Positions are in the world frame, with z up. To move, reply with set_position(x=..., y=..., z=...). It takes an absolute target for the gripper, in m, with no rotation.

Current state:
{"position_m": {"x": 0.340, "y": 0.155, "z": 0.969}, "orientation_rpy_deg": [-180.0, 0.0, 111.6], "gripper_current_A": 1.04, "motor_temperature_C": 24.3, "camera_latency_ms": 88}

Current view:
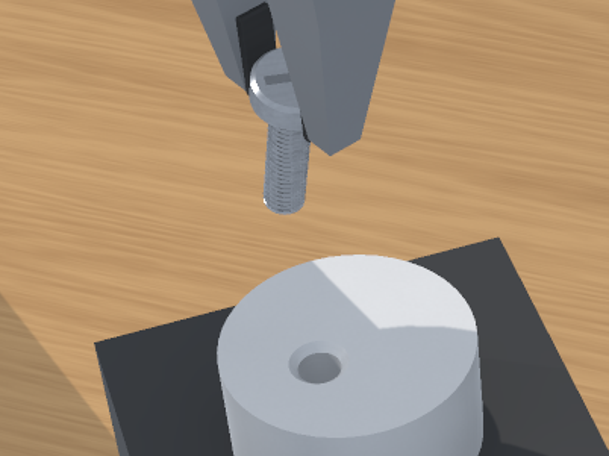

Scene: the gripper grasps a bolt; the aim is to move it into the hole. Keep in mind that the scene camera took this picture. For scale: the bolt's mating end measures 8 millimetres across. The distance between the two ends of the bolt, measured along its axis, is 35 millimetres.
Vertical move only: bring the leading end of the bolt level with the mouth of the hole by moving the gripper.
set_position(x=0.340, y=0.155, z=0.938)

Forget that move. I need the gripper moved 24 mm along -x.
set_position(x=0.316, y=0.155, z=0.969)
